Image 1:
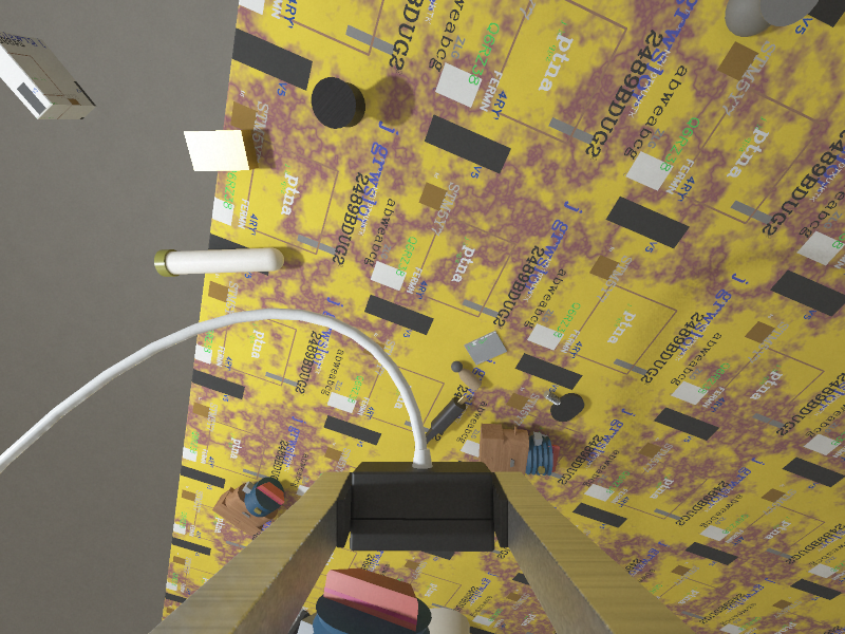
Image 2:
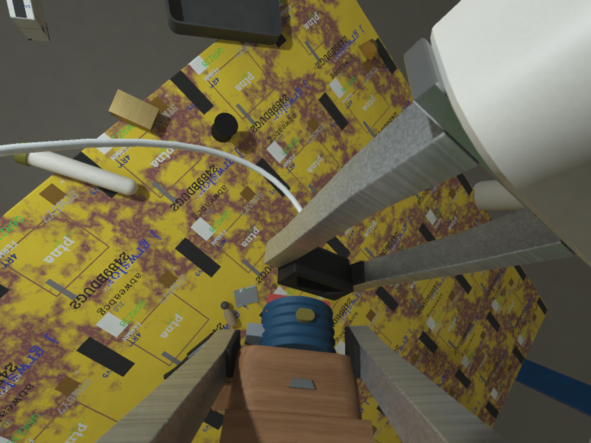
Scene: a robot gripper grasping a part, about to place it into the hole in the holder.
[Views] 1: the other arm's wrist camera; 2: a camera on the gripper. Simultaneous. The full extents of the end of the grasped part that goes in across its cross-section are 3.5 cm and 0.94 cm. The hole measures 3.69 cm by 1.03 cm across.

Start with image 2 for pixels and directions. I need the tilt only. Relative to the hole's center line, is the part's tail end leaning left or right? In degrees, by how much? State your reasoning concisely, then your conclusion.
Tip at (297, 301)
50 mm back along its center line: (295, 404)
If it were straight, that would be at (299, 407)
The difference has a component of 3.2 px left
At about 2.27 px/mm, that's 3.2 / 2.27 = 1.4 mm
Its tail end leans asin(1.4 / 50) = 2° that way, so its tip points right
Final answer: left, 2 degrees
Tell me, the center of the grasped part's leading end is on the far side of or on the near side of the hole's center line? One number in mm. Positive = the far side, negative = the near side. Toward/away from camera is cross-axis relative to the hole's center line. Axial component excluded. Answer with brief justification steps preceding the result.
Image 2: tip at (297, 301), hole at (316, 287)
Image 1: tip at (378, 579), hole at (422, 540)
Let g be the gap along the axis, d the offset away from image 2's camera, and s the offset to the right in image 2
s ≈ -11.4 mm
In image 2 it looks 7.0 mm out along the axis: 0.91 g + 0.42 d + 0.02 s = 7.0
In image 1 it looks 11.6 mm out along the axis: 0.94 g - 0.26 d + 0.21 s = 11.6
Solving: g = 12.3 mm, d = -9.4 mm
Final answer: -9.4
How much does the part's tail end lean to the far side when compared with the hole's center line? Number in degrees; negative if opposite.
-9
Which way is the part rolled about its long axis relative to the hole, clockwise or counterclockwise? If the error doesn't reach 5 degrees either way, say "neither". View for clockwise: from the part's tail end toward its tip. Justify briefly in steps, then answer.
Across its tip, its midline runs from (269, 297) to (325, 304)
Matched to the hole, that would run from (273, 291) to (320, 310)
So it's rolled about 24° counterclockwise
Final answer: counterclockwise
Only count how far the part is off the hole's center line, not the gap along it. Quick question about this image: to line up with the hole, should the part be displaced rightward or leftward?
It should be displaced rightward.
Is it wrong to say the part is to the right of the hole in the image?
Yes
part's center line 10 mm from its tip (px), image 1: (373, 613)
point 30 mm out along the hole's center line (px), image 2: (320, 338)
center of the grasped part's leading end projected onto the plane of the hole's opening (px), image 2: (297, 281)
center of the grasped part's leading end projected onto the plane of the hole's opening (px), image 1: (378, 540)
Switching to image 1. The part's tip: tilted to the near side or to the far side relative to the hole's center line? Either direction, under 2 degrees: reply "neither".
far side
